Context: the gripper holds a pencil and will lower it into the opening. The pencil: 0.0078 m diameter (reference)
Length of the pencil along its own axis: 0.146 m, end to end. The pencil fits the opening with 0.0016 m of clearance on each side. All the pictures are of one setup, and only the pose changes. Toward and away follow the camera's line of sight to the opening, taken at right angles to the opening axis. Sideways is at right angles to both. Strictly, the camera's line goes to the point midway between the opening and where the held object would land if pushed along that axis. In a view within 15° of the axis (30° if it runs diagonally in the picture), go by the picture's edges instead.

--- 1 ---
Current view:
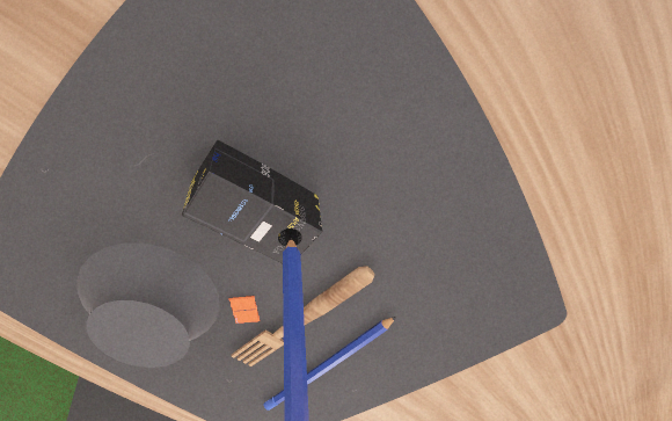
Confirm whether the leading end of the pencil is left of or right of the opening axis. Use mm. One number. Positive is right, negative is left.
0.5

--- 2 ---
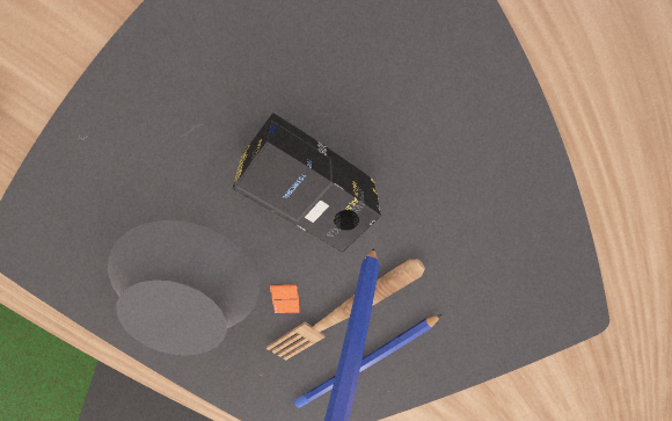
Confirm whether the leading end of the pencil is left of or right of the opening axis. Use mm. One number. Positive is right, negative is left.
10.2

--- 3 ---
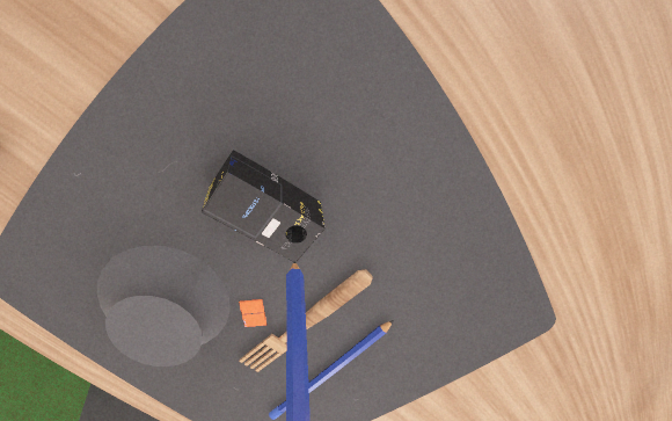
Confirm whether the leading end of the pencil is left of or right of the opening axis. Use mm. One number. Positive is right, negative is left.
-1.4

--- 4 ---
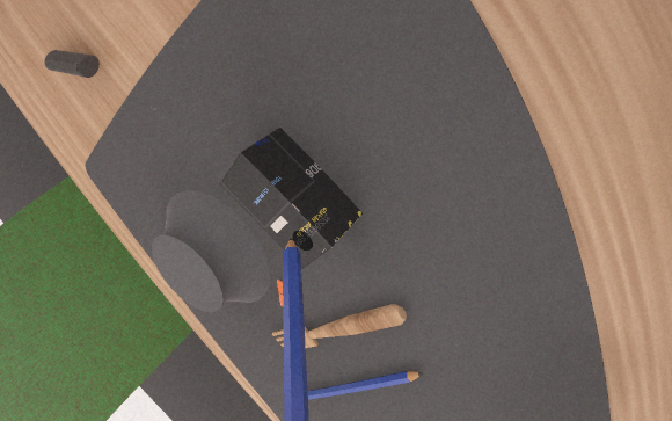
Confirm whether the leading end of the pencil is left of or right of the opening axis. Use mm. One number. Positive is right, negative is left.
-4.4

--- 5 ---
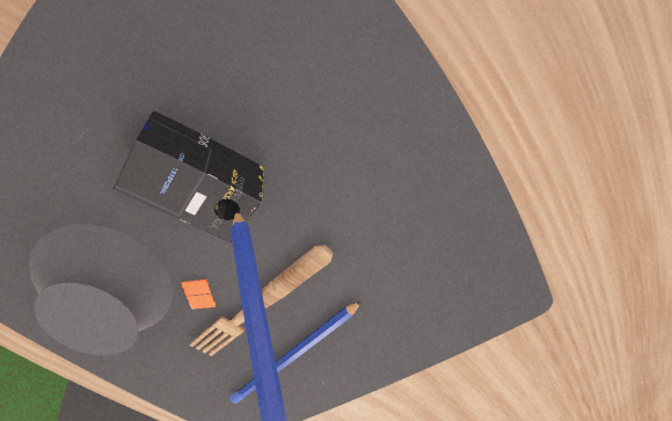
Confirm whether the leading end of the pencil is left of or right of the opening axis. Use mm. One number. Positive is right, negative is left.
4.3

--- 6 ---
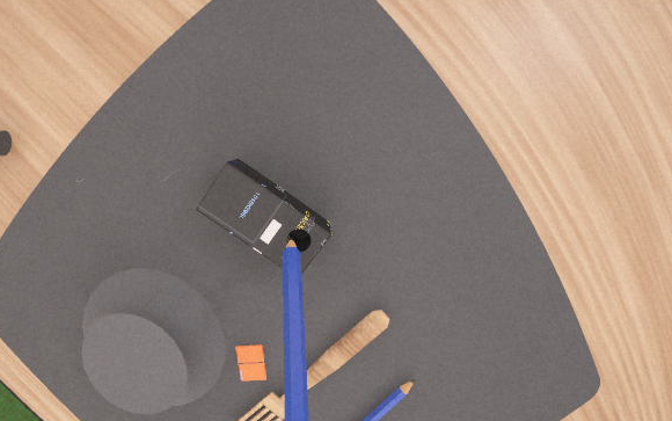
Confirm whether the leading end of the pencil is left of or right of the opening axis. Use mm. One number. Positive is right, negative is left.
-3.6
